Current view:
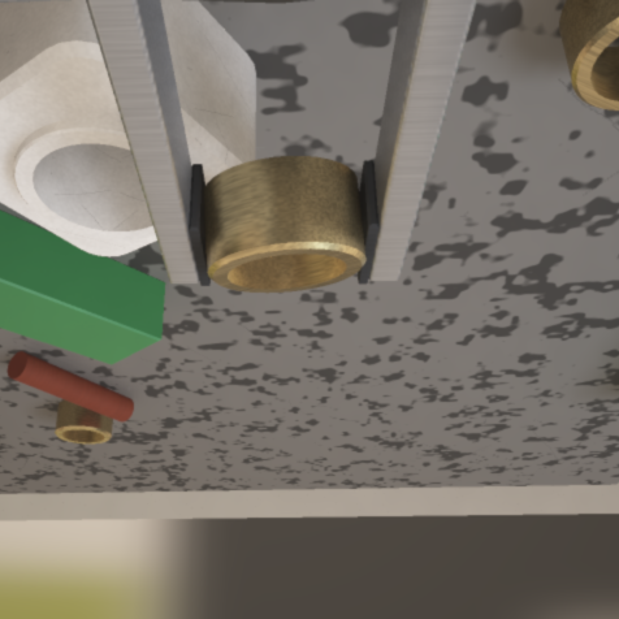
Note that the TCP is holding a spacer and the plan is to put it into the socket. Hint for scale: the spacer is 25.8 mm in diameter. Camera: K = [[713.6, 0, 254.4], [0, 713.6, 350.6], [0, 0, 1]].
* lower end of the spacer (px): [280, 190]
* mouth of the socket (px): [105, 191]
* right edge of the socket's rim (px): [176, 197]
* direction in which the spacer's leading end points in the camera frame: [-0.07, -0.98, 0.18]
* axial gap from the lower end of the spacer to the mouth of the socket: 9.3 mm
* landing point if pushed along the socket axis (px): [279, 146]
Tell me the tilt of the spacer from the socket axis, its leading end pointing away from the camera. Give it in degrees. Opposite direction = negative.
-14
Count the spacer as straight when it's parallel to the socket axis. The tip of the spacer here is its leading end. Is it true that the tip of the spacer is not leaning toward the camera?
No
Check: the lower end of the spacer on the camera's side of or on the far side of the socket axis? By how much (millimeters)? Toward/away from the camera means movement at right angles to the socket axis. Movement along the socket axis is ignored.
camera's side, 16.7 mm
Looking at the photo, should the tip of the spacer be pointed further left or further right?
It should be pointed further right.
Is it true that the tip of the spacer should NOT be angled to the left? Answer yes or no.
yes
